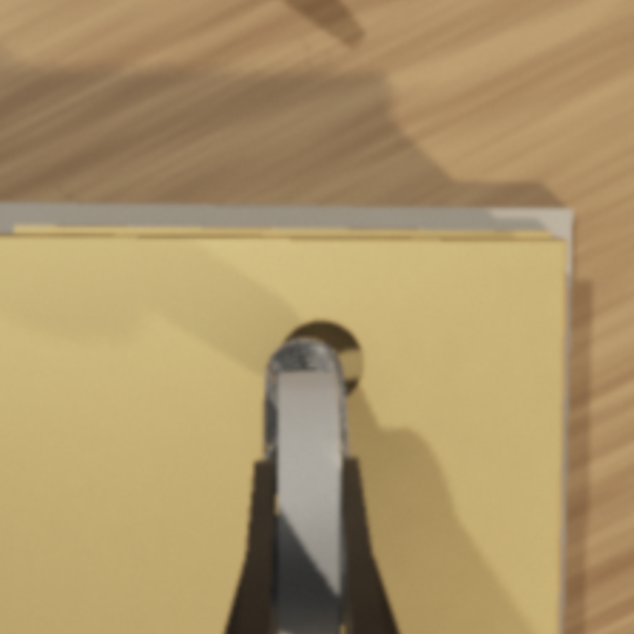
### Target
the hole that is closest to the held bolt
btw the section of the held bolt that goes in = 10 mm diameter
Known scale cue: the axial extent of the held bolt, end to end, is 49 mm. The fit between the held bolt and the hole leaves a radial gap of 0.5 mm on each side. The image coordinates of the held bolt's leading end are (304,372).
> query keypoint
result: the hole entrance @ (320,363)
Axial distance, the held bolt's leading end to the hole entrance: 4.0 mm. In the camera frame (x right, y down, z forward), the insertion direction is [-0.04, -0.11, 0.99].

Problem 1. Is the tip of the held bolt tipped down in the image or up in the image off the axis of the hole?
up
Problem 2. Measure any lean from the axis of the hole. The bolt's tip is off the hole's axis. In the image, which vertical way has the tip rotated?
Up
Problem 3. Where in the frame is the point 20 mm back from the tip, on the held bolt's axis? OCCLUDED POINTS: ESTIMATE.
(306,453)
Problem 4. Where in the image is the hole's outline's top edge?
(320,320)
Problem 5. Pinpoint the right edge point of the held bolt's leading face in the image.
(342,371)
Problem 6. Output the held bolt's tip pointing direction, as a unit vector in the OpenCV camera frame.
[-0.09, -0.42, 0.90]
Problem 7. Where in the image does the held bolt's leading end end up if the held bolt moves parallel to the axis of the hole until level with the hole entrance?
(305,367)
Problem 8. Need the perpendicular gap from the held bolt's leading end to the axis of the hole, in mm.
2.1
